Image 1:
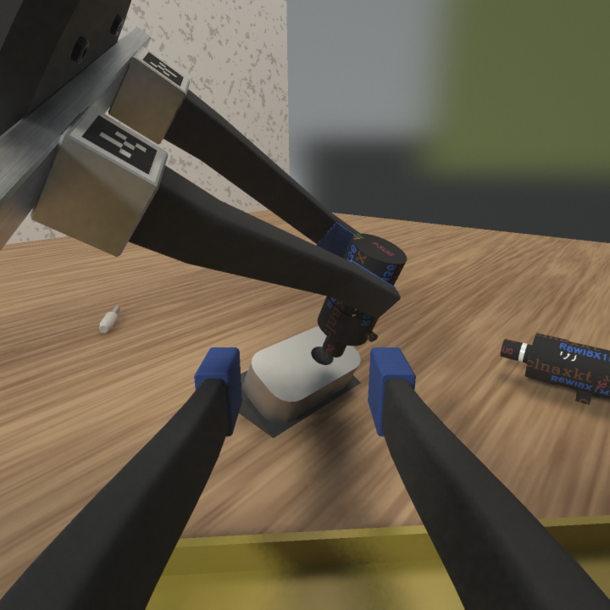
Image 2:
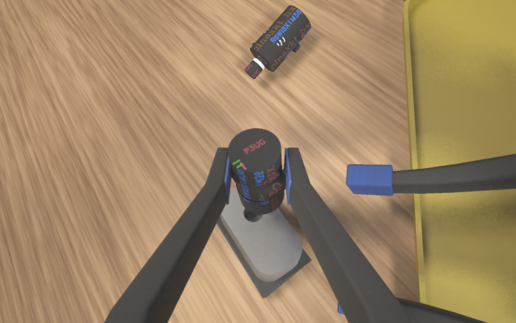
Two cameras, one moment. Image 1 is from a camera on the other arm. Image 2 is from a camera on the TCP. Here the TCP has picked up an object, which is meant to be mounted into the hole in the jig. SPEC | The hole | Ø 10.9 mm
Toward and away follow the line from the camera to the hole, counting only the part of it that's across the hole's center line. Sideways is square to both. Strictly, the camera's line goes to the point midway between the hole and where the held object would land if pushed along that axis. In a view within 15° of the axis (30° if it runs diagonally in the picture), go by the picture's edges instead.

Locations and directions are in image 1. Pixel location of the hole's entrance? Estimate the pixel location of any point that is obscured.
(322, 355)

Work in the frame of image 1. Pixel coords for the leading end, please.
(332, 350)

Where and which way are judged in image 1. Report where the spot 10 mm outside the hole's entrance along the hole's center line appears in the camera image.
(329, 341)

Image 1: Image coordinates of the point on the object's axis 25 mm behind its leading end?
(353, 305)

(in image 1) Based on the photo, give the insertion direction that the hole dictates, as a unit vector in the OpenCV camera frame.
[-0.31, 0.73, 0.61]

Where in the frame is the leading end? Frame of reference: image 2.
(263, 204)

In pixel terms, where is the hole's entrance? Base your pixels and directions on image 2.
(253, 212)

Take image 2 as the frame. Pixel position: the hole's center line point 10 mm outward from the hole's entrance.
(253, 205)

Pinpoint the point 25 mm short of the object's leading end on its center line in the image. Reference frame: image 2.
(260, 182)

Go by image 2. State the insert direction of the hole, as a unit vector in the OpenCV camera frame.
[0.00, 0.55, 0.83]

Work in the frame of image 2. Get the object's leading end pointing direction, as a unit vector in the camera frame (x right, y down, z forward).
[0.09, 0.55, 0.83]

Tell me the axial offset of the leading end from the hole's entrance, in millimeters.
11

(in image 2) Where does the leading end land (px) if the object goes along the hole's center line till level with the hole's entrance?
(263, 212)

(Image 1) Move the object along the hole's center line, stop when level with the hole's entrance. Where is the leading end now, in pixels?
(324, 365)

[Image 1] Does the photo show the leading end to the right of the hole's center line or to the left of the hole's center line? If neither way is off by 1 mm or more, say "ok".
right

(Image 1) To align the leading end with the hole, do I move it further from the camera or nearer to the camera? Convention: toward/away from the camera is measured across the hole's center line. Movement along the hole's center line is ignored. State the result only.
further

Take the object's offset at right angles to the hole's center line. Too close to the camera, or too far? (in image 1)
Too close.

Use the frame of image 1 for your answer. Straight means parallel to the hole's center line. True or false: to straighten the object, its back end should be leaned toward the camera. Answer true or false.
true

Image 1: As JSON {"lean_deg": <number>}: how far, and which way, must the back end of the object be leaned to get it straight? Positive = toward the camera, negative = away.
{"lean_deg": 4.5}

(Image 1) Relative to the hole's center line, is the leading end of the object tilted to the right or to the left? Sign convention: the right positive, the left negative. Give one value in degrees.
+2.5

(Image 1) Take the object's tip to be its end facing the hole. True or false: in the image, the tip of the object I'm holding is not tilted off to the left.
True
